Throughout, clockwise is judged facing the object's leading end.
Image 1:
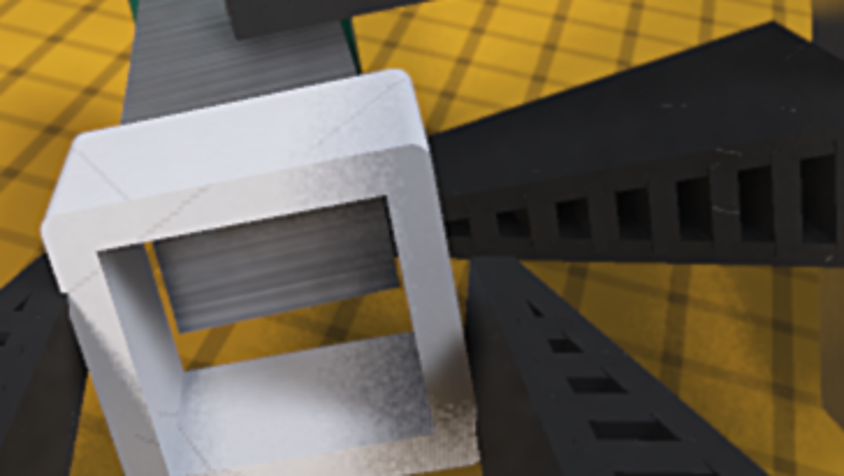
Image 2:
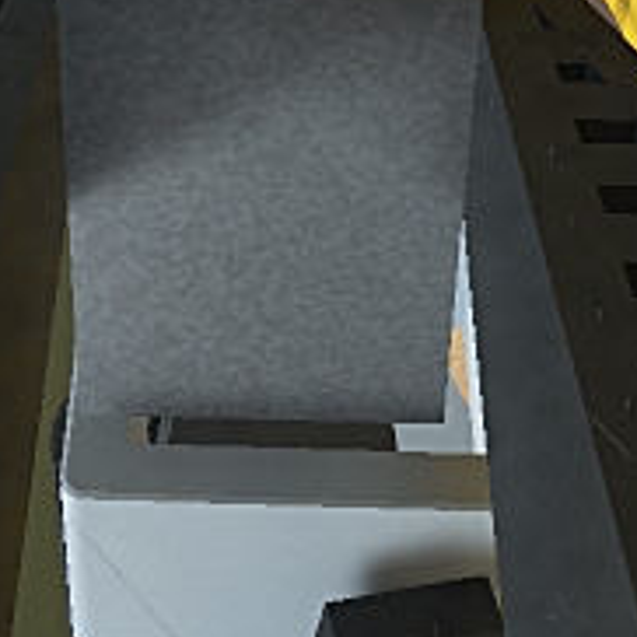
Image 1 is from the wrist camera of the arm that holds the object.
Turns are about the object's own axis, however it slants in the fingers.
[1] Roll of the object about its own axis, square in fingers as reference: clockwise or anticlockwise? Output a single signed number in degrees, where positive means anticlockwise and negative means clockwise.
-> -13

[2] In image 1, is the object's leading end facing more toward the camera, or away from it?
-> Away
